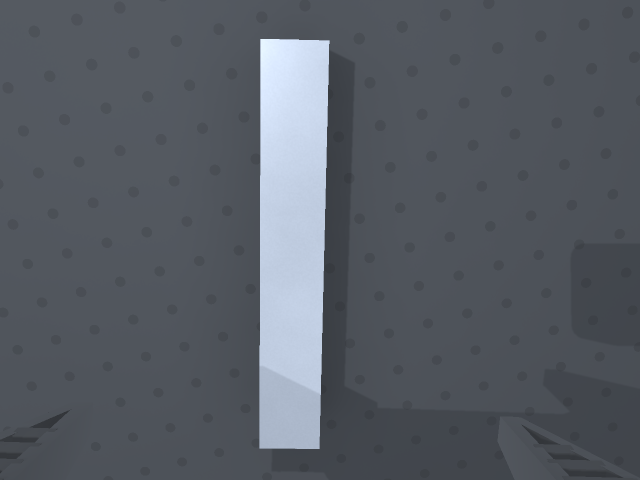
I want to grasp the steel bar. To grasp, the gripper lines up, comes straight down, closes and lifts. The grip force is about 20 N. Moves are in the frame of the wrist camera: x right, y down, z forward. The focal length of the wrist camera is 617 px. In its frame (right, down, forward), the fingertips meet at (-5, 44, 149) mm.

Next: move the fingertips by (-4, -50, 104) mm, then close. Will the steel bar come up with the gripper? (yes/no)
yes

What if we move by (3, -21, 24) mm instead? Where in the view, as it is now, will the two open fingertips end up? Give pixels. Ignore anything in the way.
(137, 315) and (486, 328)

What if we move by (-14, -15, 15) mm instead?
(61, 342) and (430, 355)
